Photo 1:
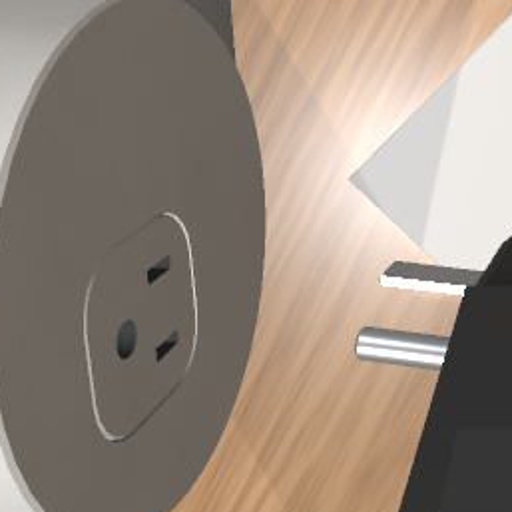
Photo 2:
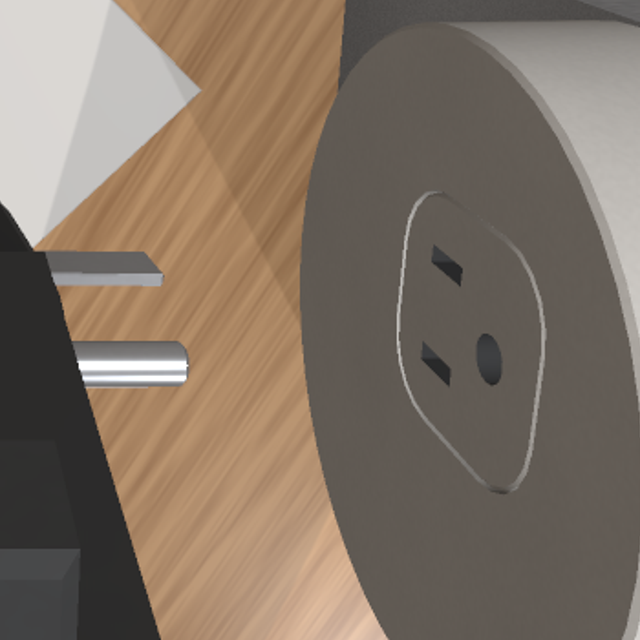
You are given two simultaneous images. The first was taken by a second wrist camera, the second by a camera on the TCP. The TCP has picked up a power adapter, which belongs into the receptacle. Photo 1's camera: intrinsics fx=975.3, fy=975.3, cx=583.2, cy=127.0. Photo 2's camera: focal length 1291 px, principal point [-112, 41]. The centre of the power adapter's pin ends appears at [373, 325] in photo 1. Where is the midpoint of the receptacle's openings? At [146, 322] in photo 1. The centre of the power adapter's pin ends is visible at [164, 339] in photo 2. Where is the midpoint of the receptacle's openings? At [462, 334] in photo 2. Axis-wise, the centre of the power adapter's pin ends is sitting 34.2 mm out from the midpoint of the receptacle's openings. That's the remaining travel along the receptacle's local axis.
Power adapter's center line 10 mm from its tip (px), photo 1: [438, 333]
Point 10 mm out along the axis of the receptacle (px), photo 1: [212, 323]
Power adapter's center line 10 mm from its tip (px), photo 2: [79, 339]
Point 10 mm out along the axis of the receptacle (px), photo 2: [376, 337]
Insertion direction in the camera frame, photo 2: [1.00, -0.01, 0.06]
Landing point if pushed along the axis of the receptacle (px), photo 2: [458, 330]
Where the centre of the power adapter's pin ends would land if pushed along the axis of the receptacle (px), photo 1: [150, 319]
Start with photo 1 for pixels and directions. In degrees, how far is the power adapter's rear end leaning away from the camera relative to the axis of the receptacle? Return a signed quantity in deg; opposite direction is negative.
-2
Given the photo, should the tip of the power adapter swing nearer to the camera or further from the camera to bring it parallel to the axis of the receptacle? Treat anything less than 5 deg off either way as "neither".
neither
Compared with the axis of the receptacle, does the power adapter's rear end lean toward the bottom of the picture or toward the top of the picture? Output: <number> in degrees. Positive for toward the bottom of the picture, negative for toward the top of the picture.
6
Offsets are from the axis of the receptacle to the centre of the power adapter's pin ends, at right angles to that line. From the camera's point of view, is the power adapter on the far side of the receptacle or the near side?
The far side
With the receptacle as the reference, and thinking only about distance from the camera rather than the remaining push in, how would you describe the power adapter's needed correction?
Closer to the camera
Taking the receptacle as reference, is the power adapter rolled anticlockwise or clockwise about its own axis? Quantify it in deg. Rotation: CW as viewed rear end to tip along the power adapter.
0 deg
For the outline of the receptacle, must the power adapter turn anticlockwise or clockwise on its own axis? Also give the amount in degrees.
0 deg
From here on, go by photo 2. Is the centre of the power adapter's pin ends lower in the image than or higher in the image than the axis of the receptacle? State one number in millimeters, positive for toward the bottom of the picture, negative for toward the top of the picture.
0
